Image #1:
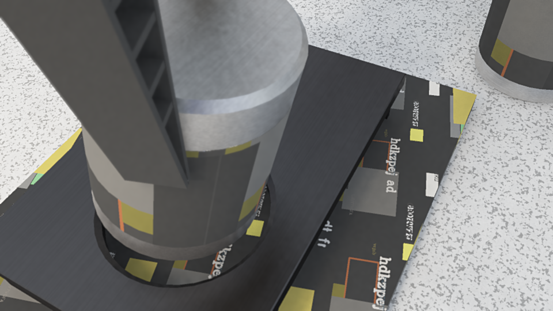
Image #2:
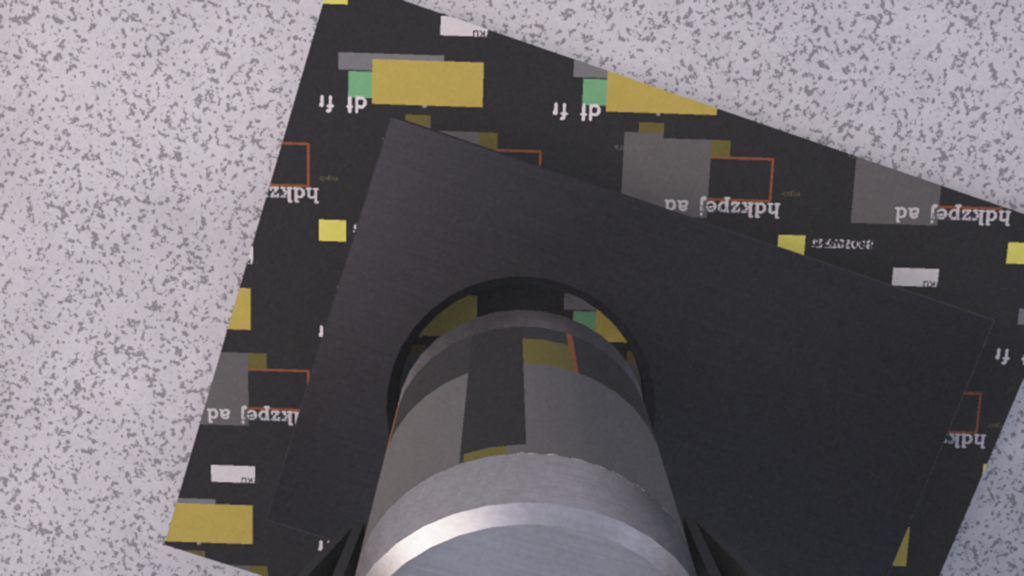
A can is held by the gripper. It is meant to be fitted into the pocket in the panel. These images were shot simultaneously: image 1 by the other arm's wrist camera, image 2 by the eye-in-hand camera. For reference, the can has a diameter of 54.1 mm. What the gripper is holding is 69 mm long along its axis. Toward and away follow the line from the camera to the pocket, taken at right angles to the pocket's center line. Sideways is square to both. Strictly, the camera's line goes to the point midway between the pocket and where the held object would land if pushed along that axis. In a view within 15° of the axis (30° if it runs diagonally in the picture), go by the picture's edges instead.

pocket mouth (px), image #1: x=185, y=203
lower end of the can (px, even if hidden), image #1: x=179, y=188
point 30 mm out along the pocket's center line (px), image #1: x=167, y=146
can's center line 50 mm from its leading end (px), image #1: x=188, y=79
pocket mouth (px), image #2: x=520, y=409
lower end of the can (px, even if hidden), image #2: x=520, y=418
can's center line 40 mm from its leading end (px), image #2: x=523, y=535
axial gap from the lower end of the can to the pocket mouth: 9 mm
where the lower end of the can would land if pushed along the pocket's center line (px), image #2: x=520, y=407
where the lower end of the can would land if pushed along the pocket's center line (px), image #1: x=184, y=202
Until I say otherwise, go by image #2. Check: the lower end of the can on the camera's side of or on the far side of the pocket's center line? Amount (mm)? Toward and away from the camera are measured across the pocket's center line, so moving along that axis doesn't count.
camera's side, 1 mm
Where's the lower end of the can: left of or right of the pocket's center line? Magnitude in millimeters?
0 mm
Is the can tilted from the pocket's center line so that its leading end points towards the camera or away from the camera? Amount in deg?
towards, 14°
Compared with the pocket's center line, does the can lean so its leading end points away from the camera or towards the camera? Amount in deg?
towards, 14°
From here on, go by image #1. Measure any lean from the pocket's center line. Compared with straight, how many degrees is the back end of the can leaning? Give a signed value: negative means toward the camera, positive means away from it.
-7°
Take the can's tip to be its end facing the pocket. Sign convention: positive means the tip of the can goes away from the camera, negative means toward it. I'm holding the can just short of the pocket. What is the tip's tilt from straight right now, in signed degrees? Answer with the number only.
7
